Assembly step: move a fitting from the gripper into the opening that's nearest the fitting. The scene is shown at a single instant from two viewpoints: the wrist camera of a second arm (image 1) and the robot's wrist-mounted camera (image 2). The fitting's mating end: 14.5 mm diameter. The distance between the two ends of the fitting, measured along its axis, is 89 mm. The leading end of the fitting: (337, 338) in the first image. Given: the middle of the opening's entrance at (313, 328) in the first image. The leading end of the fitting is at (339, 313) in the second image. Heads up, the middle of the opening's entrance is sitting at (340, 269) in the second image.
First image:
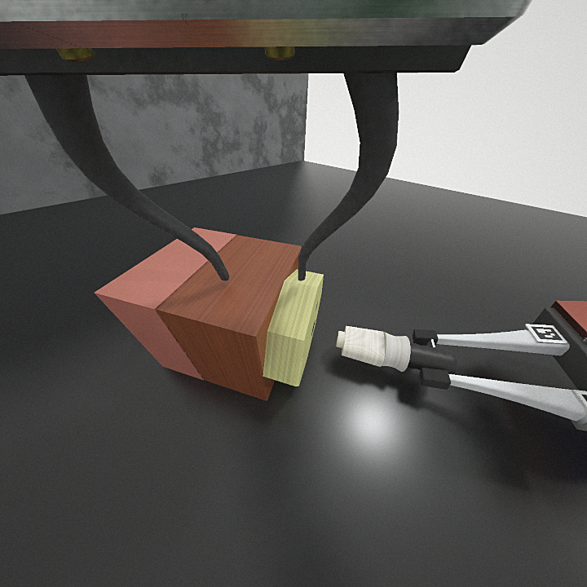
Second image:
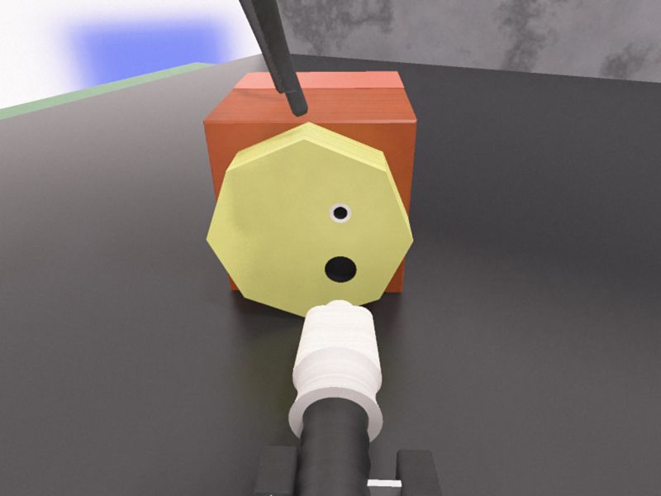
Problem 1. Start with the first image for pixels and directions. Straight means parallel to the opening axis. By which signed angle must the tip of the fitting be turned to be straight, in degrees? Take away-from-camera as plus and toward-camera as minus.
-2°
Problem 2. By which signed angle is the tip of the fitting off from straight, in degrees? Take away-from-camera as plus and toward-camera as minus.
+2°
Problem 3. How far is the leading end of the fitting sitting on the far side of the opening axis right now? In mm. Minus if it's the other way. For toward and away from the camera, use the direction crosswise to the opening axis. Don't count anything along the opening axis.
5.1
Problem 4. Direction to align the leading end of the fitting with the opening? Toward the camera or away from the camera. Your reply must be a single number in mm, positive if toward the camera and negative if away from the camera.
5.1
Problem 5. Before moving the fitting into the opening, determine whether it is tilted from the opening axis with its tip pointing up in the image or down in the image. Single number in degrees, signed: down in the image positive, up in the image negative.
2
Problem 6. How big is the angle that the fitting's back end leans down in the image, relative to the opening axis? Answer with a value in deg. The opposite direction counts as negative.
-2
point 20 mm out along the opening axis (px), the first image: (335, 333)
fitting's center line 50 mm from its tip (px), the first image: (396, 352)
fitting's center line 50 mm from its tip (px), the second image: (336, 408)
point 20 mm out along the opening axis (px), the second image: (339, 296)
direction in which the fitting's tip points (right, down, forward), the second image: [0.04, -0.49, 0.87]
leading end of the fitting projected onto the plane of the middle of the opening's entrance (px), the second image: (340, 280)
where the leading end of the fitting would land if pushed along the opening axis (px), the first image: (312, 332)
